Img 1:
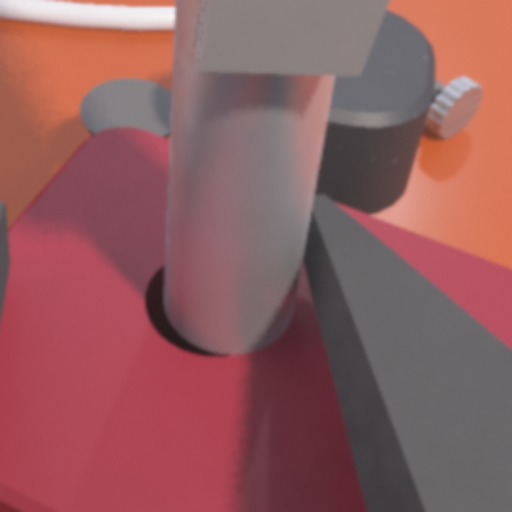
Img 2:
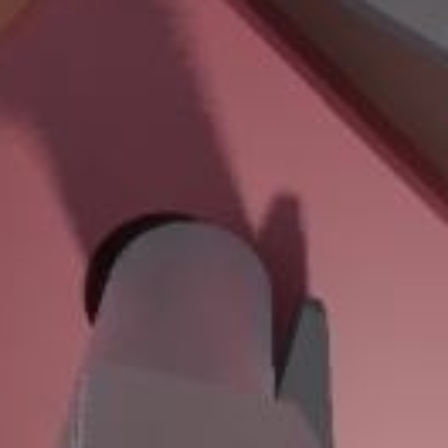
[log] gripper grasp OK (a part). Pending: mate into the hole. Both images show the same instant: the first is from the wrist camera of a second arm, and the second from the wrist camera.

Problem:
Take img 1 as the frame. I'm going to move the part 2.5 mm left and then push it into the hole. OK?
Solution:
Yes. It's already straight, so go ahead.
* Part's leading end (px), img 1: (228, 299)
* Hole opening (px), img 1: (211, 301)
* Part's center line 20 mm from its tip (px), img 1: (238, 207)
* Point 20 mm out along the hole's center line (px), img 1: (222, 206)
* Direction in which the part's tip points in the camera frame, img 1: [-0.04, 0.74, 0.68]
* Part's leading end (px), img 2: (188, 301)
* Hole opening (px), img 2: (167, 293)
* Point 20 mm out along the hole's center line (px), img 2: (159, 357)
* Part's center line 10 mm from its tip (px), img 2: (183, 332)
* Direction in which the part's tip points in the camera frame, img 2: [0.08, -0.23, 0.97]
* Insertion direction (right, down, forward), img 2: [0.05, -0.21, 0.98]
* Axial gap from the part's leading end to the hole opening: 0.5 mm
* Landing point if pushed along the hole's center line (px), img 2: (188, 299)
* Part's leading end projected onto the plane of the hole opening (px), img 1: (228, 301)
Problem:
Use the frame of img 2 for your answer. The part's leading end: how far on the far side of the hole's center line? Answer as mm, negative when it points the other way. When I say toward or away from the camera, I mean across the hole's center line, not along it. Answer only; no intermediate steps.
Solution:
0.5
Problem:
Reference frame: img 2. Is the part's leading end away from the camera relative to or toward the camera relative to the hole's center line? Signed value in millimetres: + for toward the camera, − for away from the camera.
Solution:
-0.5
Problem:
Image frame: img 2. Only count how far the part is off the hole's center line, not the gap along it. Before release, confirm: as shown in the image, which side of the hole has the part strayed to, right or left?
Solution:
Right
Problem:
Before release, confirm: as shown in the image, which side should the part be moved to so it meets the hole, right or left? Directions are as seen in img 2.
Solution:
Left
